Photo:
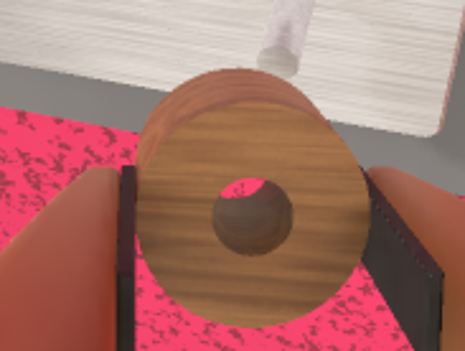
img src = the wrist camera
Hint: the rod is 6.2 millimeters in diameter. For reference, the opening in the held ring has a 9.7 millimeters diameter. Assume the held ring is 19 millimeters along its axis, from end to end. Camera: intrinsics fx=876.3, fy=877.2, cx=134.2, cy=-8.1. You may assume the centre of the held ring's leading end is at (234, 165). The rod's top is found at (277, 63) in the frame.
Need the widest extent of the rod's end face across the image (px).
43 px

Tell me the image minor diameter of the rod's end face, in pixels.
32 px

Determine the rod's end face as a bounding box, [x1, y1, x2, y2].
[256, 46, 299, 79]

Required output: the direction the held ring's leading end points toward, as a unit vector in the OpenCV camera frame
[0.00, -0.13, 0.99]

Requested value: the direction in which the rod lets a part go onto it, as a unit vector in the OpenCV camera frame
[0.30, -0.57, 0.76]

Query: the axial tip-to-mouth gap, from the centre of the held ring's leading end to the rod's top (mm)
14 mm

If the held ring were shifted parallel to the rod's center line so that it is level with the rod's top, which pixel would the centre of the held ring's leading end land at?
(255, 97)

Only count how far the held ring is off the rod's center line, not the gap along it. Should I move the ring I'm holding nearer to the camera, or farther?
I should move it nearer.

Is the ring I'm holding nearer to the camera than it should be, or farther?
It's farther than it should be.

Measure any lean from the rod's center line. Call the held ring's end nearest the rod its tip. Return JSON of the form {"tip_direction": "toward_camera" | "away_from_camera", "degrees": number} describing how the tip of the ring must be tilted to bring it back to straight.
{"tip_direction": "toward_camera", "degrees": 32}

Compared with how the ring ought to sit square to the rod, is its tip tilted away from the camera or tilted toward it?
Away from the camera

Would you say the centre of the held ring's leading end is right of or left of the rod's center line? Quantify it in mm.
Left, 2 mm

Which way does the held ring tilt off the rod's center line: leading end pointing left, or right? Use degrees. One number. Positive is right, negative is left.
-12

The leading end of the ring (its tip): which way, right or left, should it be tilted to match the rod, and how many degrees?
Right, 12°
